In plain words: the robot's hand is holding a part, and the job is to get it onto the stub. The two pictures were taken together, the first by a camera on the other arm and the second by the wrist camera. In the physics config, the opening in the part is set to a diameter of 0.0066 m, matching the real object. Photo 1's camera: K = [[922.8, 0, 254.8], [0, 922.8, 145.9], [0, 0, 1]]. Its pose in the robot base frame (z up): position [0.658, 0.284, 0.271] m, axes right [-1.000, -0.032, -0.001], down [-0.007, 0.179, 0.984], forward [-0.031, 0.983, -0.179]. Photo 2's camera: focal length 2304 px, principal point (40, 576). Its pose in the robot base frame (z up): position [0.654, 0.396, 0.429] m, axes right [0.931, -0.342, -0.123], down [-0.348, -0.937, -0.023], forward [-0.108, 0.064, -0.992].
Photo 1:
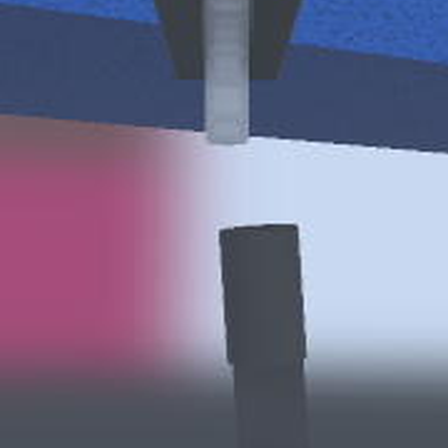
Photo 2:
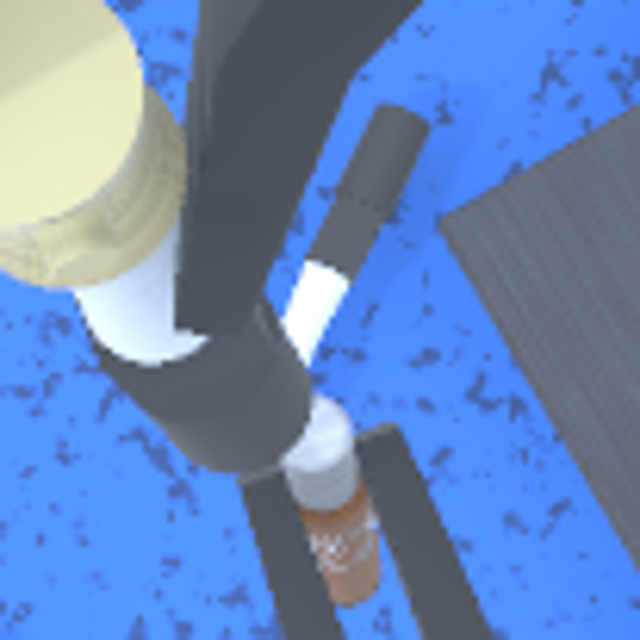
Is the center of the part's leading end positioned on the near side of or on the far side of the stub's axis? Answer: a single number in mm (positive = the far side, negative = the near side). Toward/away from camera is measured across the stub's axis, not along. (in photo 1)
2.1
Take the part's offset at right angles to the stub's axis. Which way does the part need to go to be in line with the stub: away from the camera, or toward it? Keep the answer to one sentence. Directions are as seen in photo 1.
It needs to go toward the camera.
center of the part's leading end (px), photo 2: (237, 400)
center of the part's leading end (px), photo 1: (258, 227)
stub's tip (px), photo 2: (312, 432)
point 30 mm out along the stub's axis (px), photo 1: (225, 361)
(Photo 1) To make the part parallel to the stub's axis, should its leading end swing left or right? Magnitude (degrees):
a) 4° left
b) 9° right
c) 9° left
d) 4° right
d
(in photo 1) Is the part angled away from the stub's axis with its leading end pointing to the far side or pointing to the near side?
near side
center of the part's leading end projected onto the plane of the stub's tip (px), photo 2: (248, 429)
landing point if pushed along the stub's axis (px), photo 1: (258, 144)
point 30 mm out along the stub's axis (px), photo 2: (292, 349)
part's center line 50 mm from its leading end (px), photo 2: (89, 199)
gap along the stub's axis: 11.6 mm
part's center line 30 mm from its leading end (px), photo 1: (272, 441)
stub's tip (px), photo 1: (226, 143)
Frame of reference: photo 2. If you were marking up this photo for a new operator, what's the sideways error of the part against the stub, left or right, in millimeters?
Left, 5.0 mm
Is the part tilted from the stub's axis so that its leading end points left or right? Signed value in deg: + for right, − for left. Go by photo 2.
5
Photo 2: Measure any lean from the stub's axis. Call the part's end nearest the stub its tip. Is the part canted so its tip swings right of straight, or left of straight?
Right
